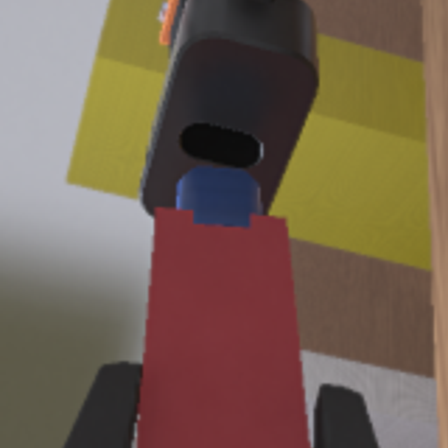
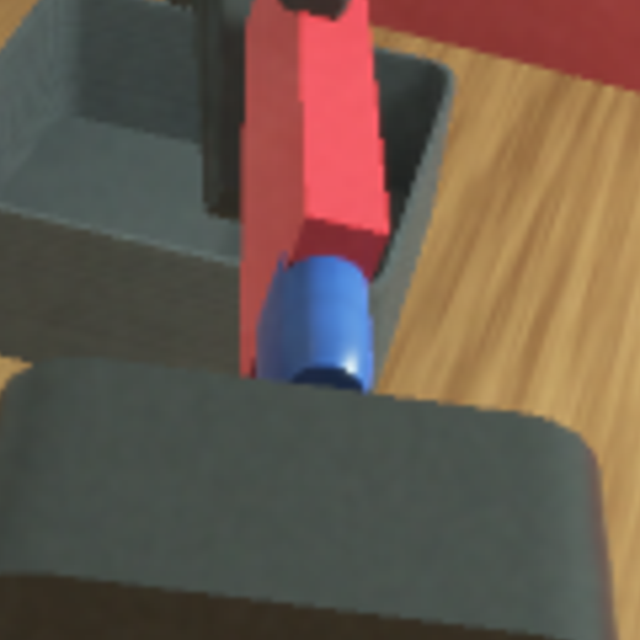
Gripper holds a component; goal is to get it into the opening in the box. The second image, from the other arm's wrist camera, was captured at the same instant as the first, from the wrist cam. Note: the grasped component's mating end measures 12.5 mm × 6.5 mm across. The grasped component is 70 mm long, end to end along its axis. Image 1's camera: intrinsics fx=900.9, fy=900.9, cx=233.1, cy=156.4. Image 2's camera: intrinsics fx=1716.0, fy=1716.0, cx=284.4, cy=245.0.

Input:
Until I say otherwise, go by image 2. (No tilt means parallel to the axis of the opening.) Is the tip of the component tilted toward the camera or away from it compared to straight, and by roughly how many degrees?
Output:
Toward the camera, 3°
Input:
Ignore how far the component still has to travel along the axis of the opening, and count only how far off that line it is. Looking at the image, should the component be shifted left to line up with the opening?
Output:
Yes
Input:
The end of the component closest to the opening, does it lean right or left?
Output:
It leans right.
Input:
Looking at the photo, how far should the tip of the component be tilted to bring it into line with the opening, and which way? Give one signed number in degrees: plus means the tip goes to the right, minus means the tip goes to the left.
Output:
-4°
